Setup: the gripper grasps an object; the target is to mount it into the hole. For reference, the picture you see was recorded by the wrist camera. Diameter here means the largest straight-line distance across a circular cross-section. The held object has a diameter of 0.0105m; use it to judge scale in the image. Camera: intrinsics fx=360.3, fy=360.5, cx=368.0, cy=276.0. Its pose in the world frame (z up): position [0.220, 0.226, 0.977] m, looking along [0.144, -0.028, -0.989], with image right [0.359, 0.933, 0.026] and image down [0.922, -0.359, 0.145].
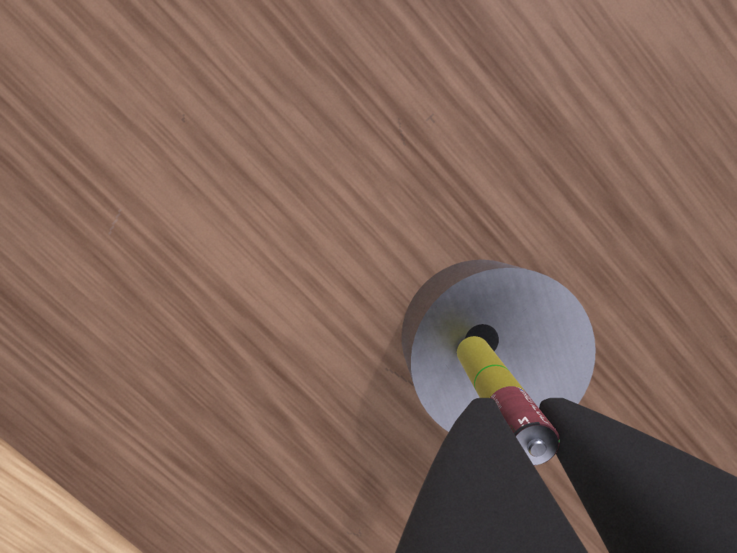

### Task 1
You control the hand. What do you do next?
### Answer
Tilt the object's rear end 6 degrees up in the image, pivoting on its leading end. Shift the object 3 mm right and 3 mm up in the image. Then slide it straight in.

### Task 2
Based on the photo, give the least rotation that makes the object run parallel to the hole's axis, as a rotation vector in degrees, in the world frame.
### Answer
[-3, -5, 0]

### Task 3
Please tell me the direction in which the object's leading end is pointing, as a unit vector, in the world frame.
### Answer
[-0.08, 0.05, -1.00]

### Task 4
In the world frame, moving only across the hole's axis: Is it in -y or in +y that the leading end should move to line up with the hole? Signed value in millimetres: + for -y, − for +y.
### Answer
-4
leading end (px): (472, 350)
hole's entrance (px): (481, 340)
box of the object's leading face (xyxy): [457, 336, 488, 365]
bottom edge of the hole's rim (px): (481, 357)
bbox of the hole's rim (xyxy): [464, 324, 498, 357]
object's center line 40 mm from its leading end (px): (526, 432)
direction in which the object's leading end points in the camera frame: [-0.01, -0.24, 0.97]
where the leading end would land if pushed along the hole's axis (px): (472, 350)
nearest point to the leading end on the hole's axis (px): (482, 341)
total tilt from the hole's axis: 6 degrees
